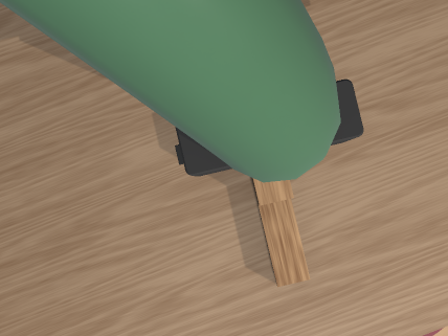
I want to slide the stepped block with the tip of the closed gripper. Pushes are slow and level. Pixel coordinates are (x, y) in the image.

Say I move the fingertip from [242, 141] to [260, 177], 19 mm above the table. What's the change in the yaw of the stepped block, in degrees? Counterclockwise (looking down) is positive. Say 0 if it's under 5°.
0
